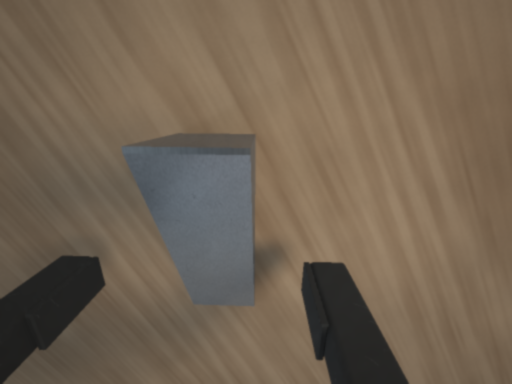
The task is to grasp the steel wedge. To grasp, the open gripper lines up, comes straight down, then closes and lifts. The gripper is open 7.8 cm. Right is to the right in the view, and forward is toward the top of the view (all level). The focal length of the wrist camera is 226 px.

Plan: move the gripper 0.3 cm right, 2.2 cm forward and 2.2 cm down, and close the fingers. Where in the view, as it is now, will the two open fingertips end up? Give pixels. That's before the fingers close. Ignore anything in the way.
[130, 198] and [303, 201]

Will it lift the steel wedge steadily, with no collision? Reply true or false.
true

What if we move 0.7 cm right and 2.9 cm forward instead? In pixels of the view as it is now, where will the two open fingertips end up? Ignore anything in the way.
[103, 202] and [328, 206]

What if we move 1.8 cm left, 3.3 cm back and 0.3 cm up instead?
[76, 337] and [255, 344]

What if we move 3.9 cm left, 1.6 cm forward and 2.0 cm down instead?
[41, 211] and [209, 215]
